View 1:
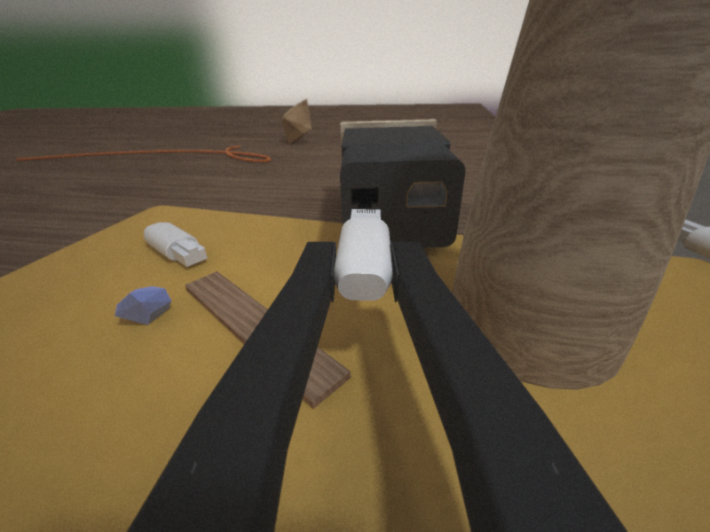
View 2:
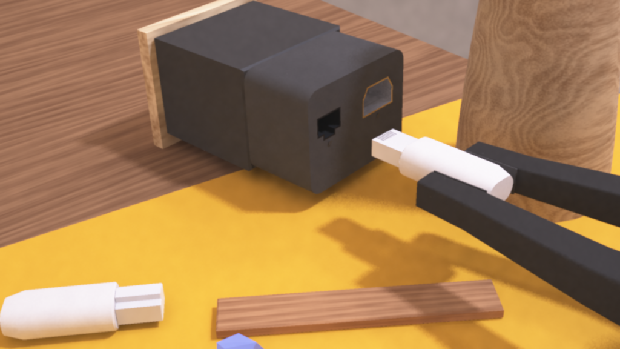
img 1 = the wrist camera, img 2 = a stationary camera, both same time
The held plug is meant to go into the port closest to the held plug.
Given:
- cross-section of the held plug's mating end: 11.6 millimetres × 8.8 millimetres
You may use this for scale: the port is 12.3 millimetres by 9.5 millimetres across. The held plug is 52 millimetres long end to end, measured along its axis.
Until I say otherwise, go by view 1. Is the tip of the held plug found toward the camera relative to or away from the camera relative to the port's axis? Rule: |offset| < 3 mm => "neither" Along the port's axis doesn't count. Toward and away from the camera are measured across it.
neither
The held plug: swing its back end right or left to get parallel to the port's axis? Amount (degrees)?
Right, 2.2°
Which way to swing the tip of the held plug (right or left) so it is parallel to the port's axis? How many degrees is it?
Left, 2.2°
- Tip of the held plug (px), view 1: (366, 216)
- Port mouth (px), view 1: (364, 196)
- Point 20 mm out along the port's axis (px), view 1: (365, 212)
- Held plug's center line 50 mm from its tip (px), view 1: (362, 284)
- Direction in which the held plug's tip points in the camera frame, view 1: [0.05, -0.52, 0.85]
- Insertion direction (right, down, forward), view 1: [0.01, -0.52, 0.85]
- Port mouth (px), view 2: (329, 122)
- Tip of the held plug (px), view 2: (381, 142)
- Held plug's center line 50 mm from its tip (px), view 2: (497, 190)
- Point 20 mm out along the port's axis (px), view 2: (369, 138)
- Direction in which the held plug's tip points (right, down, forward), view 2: [-0.71, -0.34, 0.62]
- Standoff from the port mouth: 26 mm
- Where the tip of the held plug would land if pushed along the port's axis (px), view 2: (329, 121)
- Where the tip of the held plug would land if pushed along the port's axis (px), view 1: (365, 195)
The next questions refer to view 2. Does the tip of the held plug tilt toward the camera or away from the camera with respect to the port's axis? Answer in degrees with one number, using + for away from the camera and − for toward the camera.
1.8
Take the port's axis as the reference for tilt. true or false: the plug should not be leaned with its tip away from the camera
true
